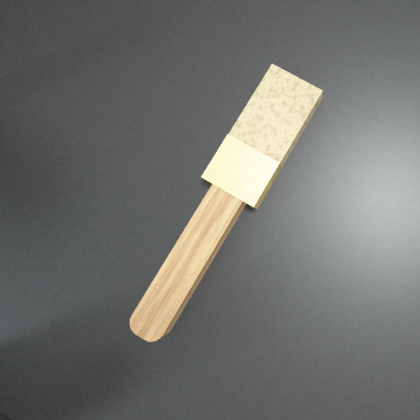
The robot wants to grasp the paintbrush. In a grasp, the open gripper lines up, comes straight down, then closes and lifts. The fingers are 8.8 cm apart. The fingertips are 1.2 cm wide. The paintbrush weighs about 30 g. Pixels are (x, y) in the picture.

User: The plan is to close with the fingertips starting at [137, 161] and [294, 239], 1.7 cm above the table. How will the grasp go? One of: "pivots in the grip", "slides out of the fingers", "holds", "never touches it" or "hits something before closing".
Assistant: never touches it
